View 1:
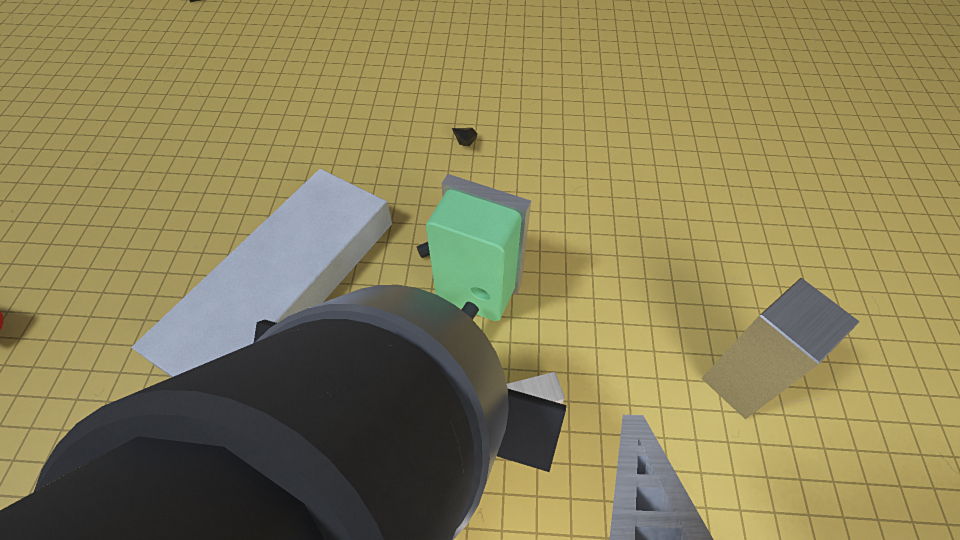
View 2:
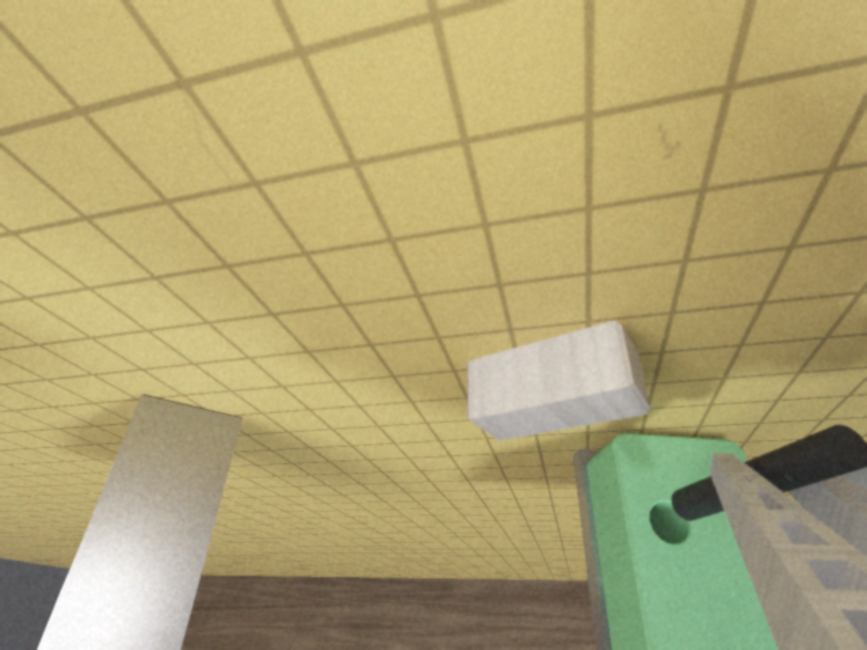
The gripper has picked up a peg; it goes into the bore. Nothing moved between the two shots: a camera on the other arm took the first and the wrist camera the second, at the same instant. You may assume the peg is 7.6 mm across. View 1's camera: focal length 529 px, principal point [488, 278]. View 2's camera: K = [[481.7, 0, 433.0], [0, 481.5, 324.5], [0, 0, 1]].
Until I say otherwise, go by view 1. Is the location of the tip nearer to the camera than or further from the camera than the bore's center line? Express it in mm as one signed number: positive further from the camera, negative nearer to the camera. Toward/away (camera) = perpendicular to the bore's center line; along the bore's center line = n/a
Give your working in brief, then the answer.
View 1: tip at [472, 306], bore at [480, 293]
View 2: tip at [685, 504], bore at [669, 522]
Let g be the gap along the axis, d the offset away from view 1's camera, and s the offset to the right in view 1
s ≈ -0.6 mm
In view 1 it looks 7.3 mm out along the axis: 0.88 g + 0.47 d = 7.3
In view 2 it looks -2.1 mm across the axis (down is positive): -0.82 d - 0.58 s = -2.1
Solving: g = 6.7 mm, d = 3.0 mm
Answer: 3.0
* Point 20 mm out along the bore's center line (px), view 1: [463, 327]
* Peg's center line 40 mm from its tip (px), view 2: [827, 454]
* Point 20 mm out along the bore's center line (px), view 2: [714, 503]
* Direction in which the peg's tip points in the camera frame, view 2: [-0.19, 0.53, 0.83]
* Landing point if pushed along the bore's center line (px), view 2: [672, 510]
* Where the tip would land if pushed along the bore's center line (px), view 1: [477, 295]
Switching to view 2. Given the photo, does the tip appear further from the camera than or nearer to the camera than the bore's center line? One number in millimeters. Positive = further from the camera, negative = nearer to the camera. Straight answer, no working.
2.3
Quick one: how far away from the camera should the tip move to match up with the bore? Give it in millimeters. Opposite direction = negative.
-2.3
